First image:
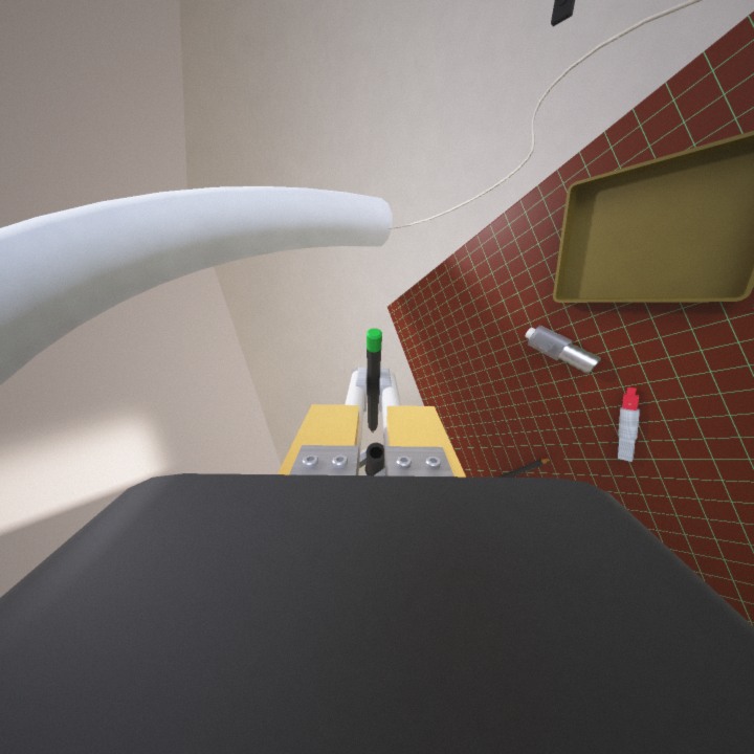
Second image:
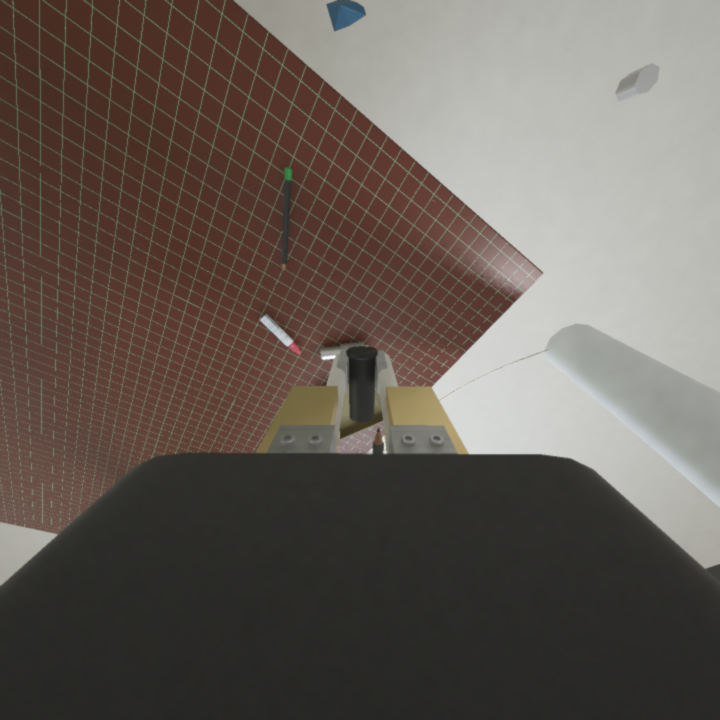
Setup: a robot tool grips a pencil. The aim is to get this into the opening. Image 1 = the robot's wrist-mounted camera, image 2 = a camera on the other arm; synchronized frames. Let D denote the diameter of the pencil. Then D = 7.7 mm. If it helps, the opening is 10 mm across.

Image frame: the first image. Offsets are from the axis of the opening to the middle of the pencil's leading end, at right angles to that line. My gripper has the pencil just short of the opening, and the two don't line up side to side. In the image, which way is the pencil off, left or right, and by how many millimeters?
Left, 3.3 mm
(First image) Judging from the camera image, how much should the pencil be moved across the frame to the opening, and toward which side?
3.3 mm toward the right
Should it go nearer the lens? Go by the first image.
Yes
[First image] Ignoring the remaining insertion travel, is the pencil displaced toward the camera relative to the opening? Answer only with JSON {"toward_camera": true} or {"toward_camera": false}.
{"toward_camera": false}
